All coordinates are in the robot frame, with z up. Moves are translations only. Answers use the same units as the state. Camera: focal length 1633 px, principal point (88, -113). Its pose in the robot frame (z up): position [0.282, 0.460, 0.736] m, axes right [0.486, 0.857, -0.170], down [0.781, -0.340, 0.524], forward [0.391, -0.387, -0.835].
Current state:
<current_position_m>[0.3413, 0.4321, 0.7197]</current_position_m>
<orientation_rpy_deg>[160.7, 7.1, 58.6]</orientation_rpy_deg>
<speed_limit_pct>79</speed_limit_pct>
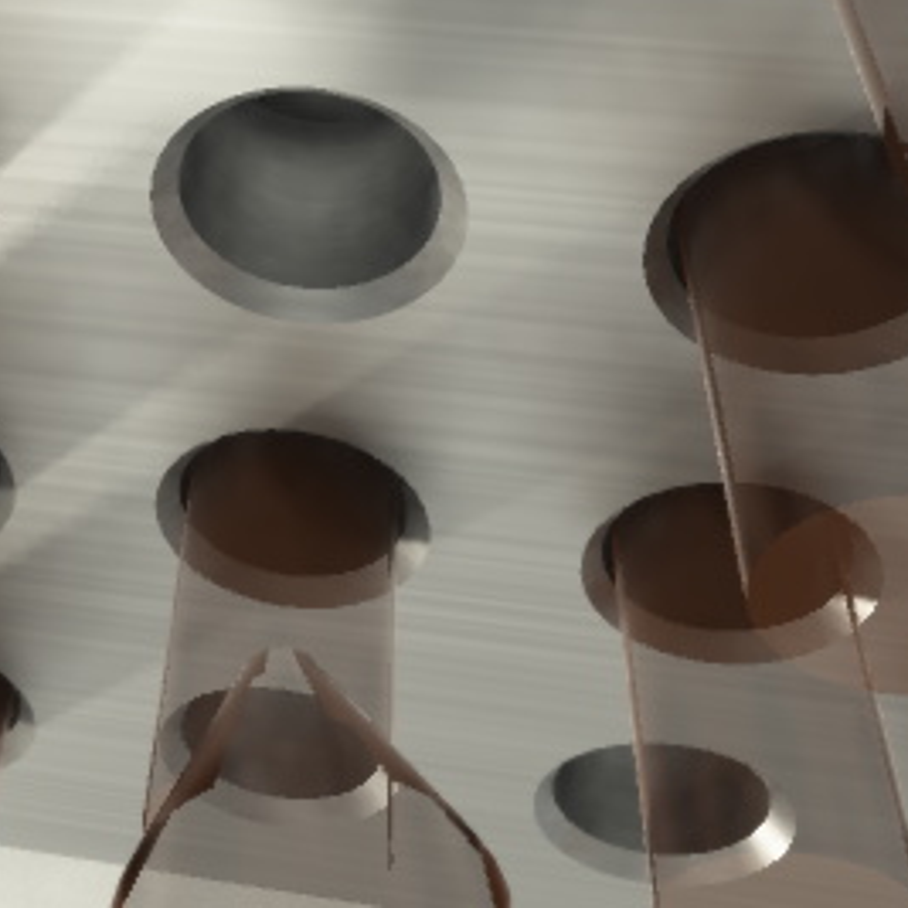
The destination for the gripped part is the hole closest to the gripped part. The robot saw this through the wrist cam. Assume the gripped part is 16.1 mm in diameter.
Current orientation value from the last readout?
[160.7, 7.1, 58.6]
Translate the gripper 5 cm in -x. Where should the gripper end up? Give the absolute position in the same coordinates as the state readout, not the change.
[0.2913, 0.4321, 0.7197]
